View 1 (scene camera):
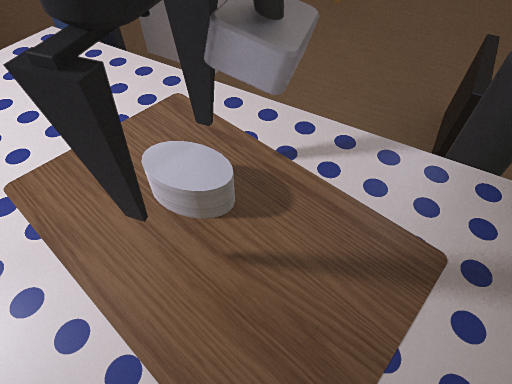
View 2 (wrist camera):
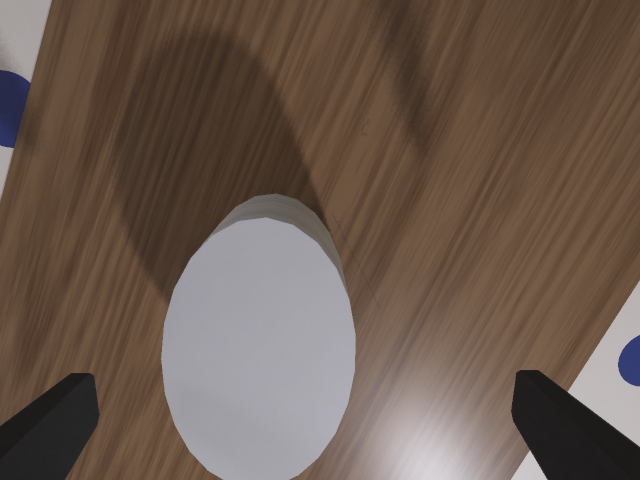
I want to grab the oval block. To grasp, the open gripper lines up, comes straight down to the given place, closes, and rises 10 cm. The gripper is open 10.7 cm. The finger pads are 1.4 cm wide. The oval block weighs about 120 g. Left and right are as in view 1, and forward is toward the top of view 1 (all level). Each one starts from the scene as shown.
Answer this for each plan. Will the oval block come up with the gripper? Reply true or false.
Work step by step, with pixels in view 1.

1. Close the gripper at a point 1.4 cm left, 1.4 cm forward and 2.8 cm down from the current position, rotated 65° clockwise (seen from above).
Open fingertips: (106, 180) and (227, 171)
Their height above the table: 2.2 cm
Way in: a finger hits the oval block at (230, 163).
Answer: false

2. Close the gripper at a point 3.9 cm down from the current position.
Open fingertips: (152, 243) and (207, 155)
Their height above the table: 1.1 cm
Way in: clear.
The fingers overlap it by 2.7 cm from their tips.
Width at the pads: 5.3 cm
Once gripped, the pads press on it head-on.
Weight: about 120 g
Center of mass: (189, 179), 0.1 cm horizontally from the middle of where it's gripped
The pads can hold that.
Answer: true

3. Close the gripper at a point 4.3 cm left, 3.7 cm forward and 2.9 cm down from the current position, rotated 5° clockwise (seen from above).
Open fingertips: (103, 198) and (172, 125)
Their height above the table: 2.1 cm
Way in: clear.
Between the pads: nothing. They close 0.4 cm to the side of it.
Answer: false

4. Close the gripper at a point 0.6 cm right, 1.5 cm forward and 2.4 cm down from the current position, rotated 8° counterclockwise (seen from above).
Open fingertips: (167, 220) and (207, 133)
Their height above the table: 2.6 cm
Way in: clear.
The fingers overlap it by 1.2 cm from their tips.
Width at the pads: 5.5 cm
Once gripped, the pads press on it head-on.
Weight: about 120 g
Center of mass: (189, 179), 0.0 cm horizontally from the middle of where it's gripped
The pads can hold that.
Answer: true

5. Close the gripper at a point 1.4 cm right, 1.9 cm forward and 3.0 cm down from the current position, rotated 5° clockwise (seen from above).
Open fingertips: (167, 216) and (227, 137)
Their height above the table: 2.0 cm
Way in: clear.
The fingers overlap it by 1.8 cm from their tips.
Width at the pads: 5.4 cm
Once gripped, the pads press on it head-on.
Weight: about 120 g
Center of mass: (189, 179), 0.6 cm horizontally from the middle of where it's gripped
The pads can hold that.
Answer: true

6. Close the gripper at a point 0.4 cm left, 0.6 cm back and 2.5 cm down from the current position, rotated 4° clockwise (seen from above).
Open fingertips: (136, 239) and (204, 150)
Their height above the table: 2.5 cm
Way in: clear.
The fingers overlap it by 1.3 cm from their tips.
Width at the pads: 5.4 cm
Once gripped, the pads press on it head-on.
Weight: about 120 g
Center of mass: (189, 179), 0.2 cm horizontally from the middle of where it's gripped
The pads can hold that.
Answer: true
